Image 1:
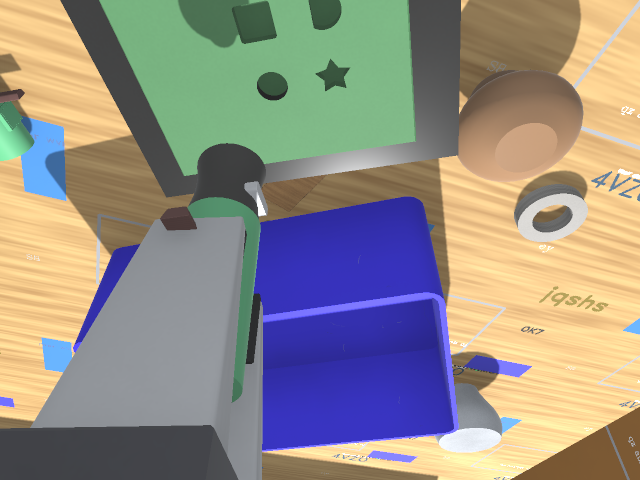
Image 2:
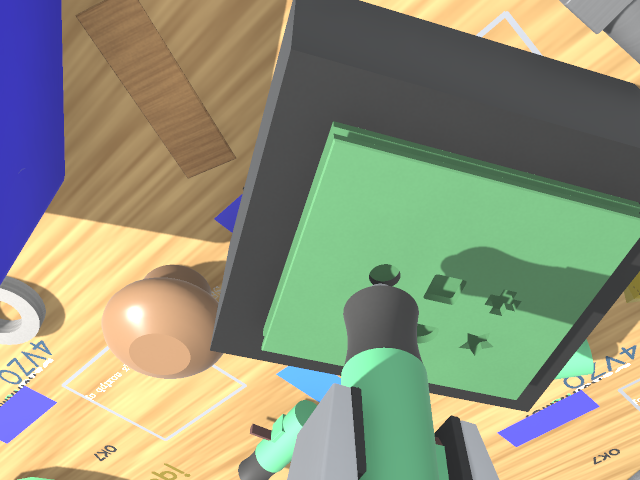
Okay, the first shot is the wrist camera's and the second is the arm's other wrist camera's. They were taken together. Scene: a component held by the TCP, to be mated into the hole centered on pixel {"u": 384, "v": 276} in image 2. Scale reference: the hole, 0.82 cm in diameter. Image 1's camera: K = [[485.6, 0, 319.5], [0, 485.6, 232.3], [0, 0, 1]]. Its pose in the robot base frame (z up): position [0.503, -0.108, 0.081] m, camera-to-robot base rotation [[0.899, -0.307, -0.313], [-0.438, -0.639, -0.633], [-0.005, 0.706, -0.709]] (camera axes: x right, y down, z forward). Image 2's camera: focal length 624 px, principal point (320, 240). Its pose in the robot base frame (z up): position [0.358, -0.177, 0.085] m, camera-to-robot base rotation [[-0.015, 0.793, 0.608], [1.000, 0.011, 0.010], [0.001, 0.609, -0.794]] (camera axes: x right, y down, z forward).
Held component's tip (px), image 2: (379, 295)

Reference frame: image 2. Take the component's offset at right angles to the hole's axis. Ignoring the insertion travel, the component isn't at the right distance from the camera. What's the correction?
Move it farther from the camera.

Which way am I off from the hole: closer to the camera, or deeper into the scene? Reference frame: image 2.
Closer to the camera.
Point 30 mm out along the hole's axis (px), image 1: (262, 154)
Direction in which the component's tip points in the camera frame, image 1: [0.00, -0.74, 0.67]

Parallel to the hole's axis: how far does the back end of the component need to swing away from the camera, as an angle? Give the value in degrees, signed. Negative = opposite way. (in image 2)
1
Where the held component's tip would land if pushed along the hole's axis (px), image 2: (373, 242)
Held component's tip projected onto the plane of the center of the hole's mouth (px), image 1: (244, 113)
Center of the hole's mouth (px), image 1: (272, 86)
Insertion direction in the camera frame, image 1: [0.01, -0.71, 0.71]
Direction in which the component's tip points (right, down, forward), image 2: [0.04, -0.59, 0.80]
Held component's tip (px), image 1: (234, 154)
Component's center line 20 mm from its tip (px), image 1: (224, 212)
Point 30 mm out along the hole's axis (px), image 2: (396, 365)
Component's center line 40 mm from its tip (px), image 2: (387, 450)

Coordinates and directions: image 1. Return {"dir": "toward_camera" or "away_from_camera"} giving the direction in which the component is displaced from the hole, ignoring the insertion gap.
{"dir": "away_from_camera"}
